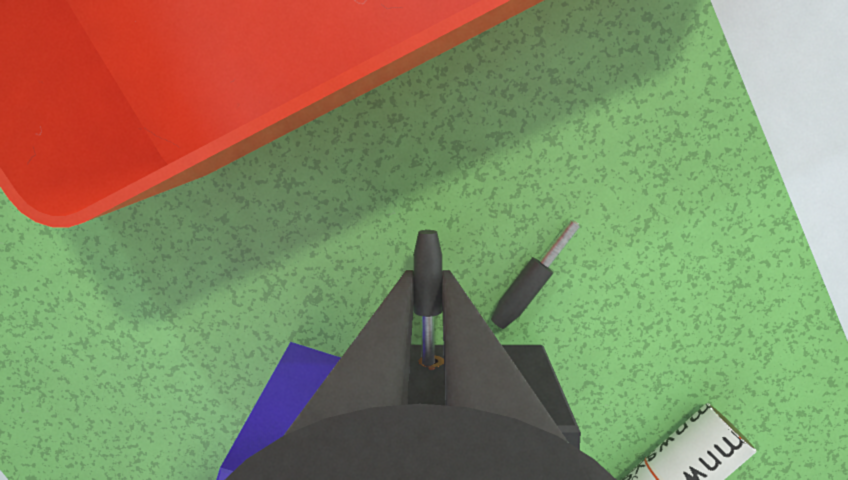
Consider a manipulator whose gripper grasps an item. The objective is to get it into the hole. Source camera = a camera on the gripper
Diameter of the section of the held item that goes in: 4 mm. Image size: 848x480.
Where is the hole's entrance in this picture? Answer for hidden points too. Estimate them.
[431, 361]
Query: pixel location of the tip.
[428, 364]
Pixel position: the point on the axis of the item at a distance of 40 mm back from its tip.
[427, 243]
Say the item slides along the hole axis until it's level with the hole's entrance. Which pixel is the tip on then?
[428, 368]
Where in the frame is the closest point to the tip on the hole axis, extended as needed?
[431, 356]
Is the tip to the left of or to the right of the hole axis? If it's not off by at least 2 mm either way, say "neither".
neither
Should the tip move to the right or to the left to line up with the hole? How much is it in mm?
Right, 1.1 mm
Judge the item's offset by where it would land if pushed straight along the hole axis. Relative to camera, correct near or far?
Far
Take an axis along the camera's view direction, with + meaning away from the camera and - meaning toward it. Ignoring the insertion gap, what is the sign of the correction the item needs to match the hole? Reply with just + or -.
+
